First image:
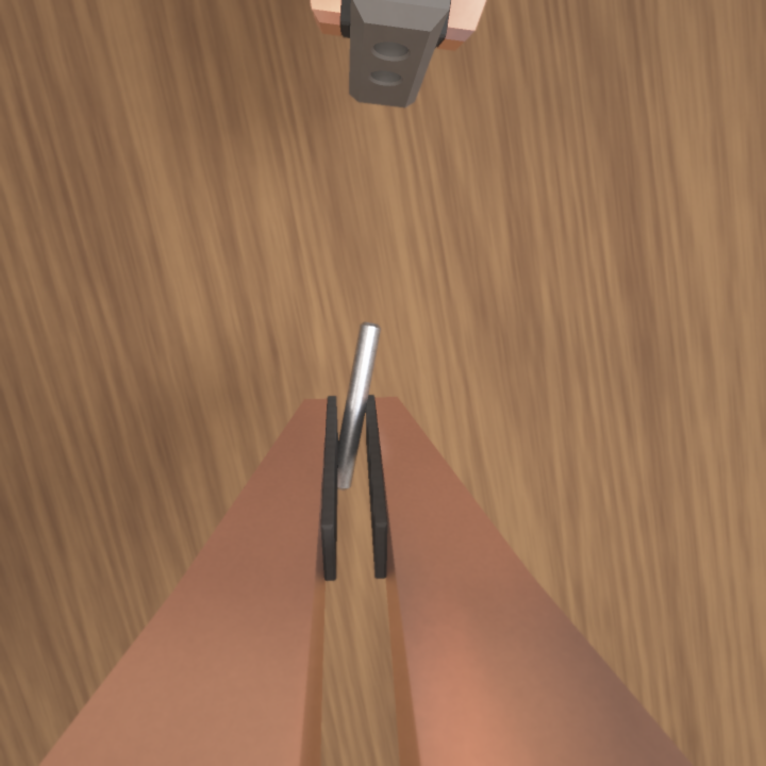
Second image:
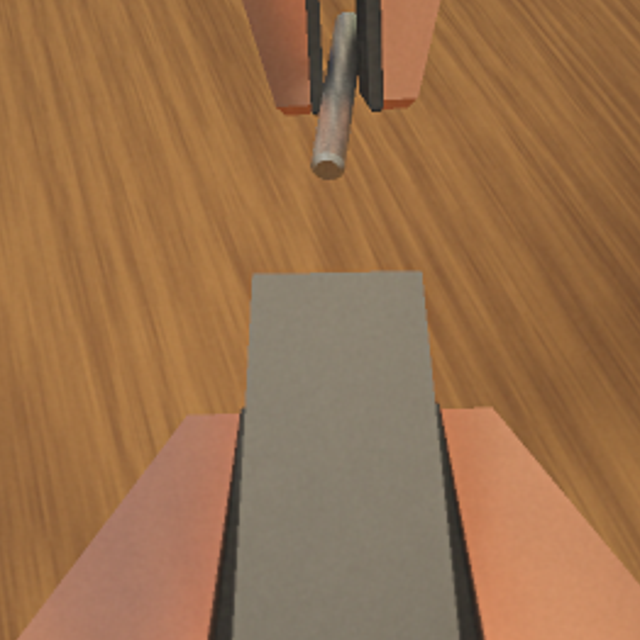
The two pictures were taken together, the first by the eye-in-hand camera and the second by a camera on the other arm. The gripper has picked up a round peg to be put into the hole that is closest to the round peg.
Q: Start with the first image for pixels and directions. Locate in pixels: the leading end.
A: (371, 323)
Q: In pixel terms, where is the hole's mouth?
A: (385, 78)
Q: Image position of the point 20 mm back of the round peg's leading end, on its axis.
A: (355, 407)
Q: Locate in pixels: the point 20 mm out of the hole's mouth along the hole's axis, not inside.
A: (377, 179)
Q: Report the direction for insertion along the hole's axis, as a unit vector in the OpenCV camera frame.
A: [0.09, -0.98, -0.18]
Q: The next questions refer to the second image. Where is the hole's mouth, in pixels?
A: (343, 424)
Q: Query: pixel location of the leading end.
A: (327, 169)
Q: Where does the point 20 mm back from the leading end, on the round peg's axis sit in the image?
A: (339, 90)
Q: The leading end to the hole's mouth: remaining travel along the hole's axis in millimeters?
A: 51 mm
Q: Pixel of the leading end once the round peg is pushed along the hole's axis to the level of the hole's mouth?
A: (331, 430)
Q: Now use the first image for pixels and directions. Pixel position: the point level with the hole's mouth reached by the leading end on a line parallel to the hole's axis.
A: (391, 80)
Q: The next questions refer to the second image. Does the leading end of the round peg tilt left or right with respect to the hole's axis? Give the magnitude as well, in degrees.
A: 5.9° left
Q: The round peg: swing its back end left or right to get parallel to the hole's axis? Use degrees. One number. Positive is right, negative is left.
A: -5.9
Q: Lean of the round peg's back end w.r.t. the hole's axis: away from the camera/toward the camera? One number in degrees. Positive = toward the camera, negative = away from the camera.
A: 2.7
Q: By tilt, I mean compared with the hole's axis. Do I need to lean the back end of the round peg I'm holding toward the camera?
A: No.
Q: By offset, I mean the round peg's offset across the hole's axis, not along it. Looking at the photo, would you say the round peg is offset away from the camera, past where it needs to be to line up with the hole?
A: Yes
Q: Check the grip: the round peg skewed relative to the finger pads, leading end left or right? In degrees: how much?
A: 11.8° left
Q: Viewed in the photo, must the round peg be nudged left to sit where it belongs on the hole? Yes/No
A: No
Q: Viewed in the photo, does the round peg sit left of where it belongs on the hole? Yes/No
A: Yes
